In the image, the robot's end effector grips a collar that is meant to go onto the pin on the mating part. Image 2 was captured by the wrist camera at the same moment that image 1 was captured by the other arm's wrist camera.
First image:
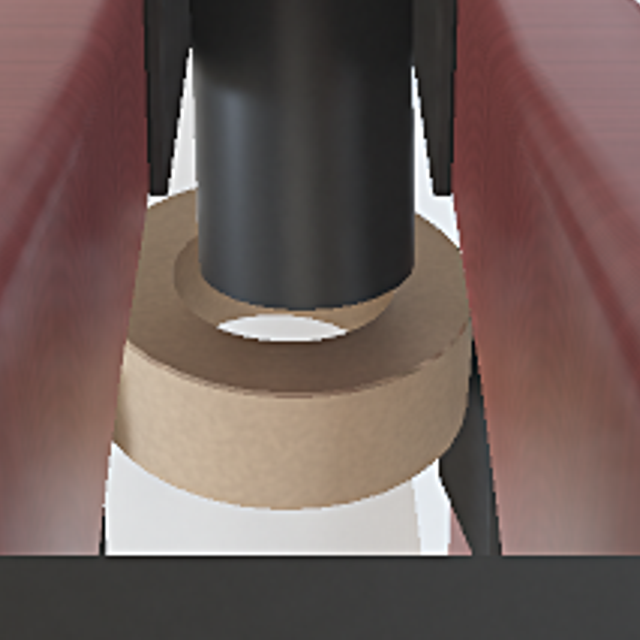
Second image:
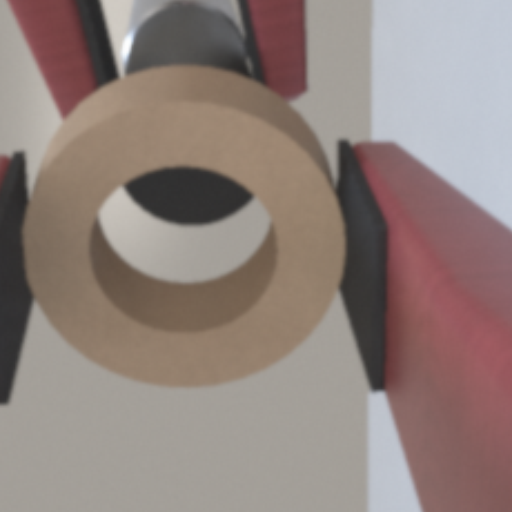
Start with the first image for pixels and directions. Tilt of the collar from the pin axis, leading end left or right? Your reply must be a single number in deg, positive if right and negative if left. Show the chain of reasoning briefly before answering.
Leading end at (284,273)
10 mm back along its center line: (280,367)
If it were straight, that would be at (287,375)
The difference has a component of 6.4 px left
At about 10.9 px/mm, that's 6.4 / 10.9 = 0.6 mm
Its rear end leans asin(0.6 / 10) = 3° that way, so its leading end points right
Answer: 3
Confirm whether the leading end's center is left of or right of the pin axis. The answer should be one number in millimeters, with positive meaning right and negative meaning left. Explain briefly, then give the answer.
Leading end at (284,273), pin at (306,259)
Gap along the axis ≈ 3.8 mm
Pushed straight on, it lands at (283,234)
Its miss has a component of 22.6 px left
Scale that way ≈ 11.35 px/mm
Offset = 22.6 / 11.35 = 2.0 mm
Answer: -2.0
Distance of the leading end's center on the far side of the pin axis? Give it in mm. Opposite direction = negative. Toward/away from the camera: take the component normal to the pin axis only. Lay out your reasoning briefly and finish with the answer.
The first image: leading end at (284,273), pin at (306,259)
The second image: leading end at (185,205), pin at (192,150)
Let g be the gap along the axis, d the offset away from the first image's camera, and s the offset to the right in the first image
s ≈ -2.0 mm
In the first image it looks 1.2 mm out along the axis: 0.9 g - 0.43 d = 1.2
In the second image it looks 6.3 mm out along the axis: 0.26 g + 0.96 d - 0.12 s = 6.3
Solving: g = 3.9 mm, d = 5.3 mm
Answer: 5.3
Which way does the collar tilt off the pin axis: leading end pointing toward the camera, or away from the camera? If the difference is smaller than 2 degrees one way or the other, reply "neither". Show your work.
Leading end at (284,273)
10 mm back along its center line: (280,367)
If it were straight, that would be at (287,375)
The difference has a component of 7.2 px away from the camera
At about 5.51 px/mm, that's 7.2 / 5.51 = 1.3 mm
Its rear end leans asin(1.3 / 10) = 7° that way, so its leading end points toward the camera
Answer: toward
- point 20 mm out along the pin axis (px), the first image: (311,468)
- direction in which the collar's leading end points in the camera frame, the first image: [0.04, -0.94, -0.34]
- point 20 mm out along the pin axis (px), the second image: (196,202)
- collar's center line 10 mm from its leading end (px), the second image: (183,246)
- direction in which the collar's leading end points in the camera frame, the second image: [0.03, -0.40, 0.92]
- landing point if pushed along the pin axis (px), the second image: (184,196)
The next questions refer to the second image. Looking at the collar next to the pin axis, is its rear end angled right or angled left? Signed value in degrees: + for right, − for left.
-2
